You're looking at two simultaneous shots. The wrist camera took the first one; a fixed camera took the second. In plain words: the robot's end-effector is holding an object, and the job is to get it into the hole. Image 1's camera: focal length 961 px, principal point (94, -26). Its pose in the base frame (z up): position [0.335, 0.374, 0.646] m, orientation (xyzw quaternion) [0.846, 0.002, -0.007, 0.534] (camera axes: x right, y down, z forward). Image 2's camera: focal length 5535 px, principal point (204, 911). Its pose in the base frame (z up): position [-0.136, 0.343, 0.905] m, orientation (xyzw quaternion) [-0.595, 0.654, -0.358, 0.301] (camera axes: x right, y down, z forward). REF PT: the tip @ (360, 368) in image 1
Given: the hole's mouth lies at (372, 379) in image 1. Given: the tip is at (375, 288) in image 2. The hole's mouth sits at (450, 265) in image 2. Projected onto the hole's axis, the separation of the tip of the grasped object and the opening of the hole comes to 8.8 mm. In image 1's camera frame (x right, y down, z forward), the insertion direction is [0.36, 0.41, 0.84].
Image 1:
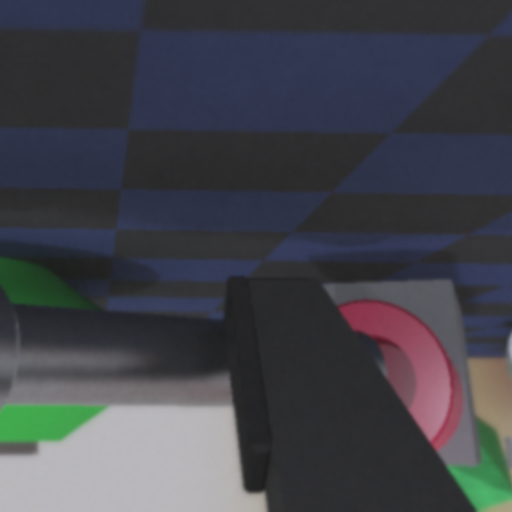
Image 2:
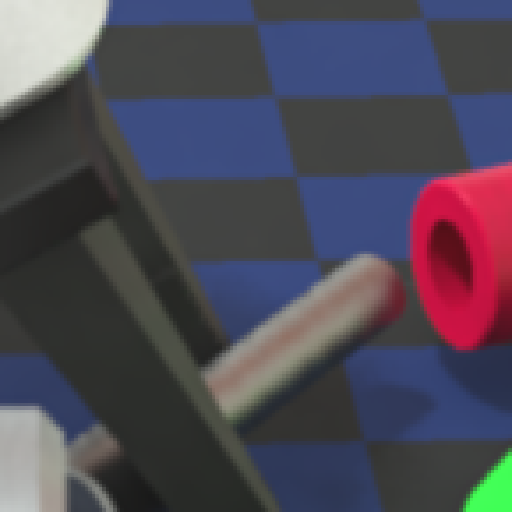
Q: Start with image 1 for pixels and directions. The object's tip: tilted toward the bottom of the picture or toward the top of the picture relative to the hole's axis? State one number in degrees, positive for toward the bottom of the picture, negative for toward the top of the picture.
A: -1
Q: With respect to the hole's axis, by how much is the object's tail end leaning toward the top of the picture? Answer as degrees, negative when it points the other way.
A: -1
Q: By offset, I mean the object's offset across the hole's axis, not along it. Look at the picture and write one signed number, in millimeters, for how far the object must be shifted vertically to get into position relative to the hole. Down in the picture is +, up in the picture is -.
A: +0.6 mm
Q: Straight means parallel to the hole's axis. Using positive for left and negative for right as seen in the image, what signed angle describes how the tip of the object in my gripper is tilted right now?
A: -32°
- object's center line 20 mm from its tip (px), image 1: (228, 362)
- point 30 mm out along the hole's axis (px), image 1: (334, 361)
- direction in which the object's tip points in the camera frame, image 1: [0.80, 0.25, 0.55]
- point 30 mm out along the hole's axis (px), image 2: (191, 320)
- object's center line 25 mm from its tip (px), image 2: (251, 381)
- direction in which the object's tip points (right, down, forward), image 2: [0.52, -0.45, 0.73]
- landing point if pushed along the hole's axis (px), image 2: (451, 272)
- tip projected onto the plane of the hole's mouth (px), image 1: (370, 373)
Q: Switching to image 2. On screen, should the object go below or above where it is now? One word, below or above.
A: above
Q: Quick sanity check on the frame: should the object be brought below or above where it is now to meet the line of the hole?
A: Above
